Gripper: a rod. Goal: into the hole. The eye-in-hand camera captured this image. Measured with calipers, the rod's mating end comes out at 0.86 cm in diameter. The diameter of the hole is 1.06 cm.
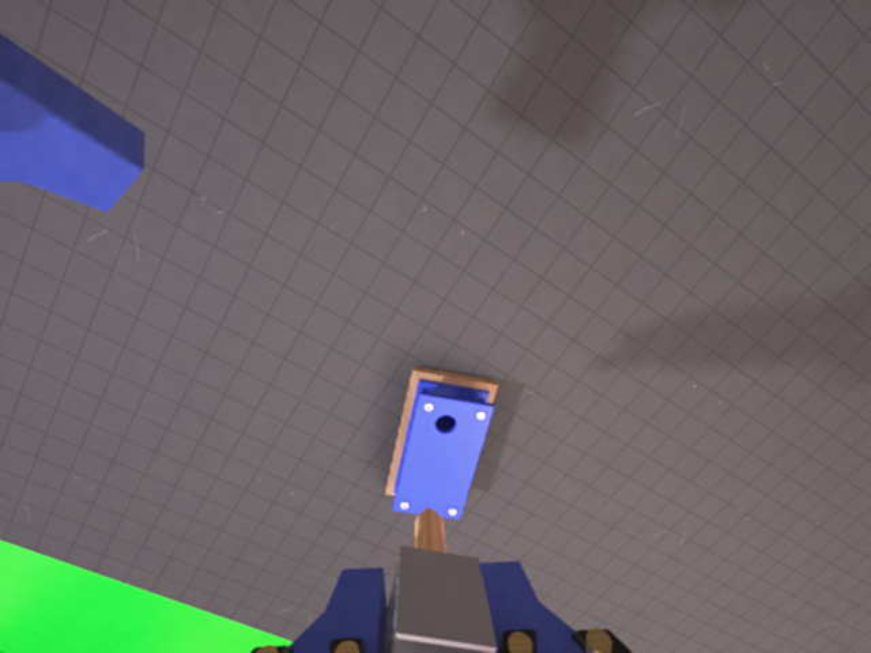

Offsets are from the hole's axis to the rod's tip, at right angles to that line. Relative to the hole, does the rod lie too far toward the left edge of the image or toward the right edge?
It lies too far toward the left edge.
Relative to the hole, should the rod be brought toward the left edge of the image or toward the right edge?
It should be brought toward the right edge.
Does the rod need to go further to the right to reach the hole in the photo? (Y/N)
Y
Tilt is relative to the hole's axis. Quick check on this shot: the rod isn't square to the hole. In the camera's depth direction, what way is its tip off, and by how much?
Away from the camera, 12°
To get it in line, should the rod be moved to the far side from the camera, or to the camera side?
To the far side from the camera, 15.2 mm.
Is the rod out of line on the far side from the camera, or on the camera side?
On the camera side, 15.2 mm.
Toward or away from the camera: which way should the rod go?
Away from the camera
